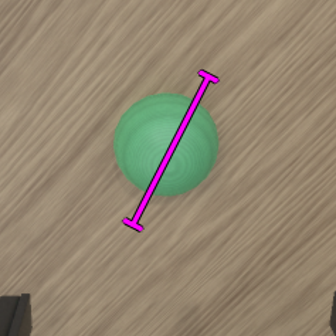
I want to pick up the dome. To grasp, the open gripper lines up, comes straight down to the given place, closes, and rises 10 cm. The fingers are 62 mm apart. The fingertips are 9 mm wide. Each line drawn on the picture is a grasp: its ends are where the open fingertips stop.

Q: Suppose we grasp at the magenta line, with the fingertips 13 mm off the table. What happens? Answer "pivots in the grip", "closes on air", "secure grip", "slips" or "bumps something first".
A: slips
